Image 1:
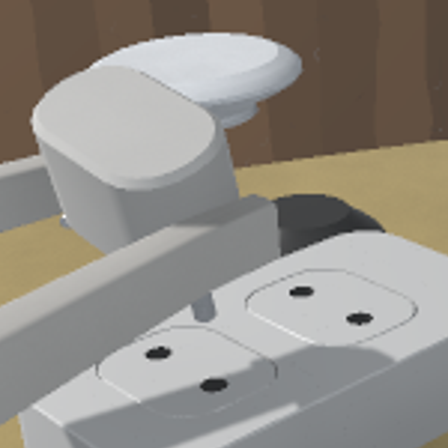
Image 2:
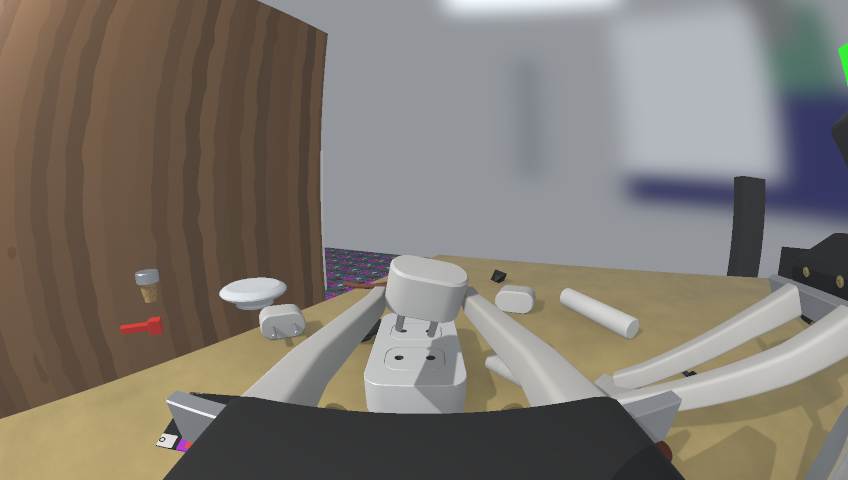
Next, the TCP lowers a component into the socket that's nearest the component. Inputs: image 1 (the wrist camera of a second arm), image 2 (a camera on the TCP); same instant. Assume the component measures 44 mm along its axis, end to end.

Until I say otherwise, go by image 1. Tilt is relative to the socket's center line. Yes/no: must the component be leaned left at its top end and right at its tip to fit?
no
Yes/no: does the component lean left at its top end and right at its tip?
yes
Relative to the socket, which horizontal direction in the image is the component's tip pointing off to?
Right
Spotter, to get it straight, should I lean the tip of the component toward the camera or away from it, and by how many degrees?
Toward the camera, 19°
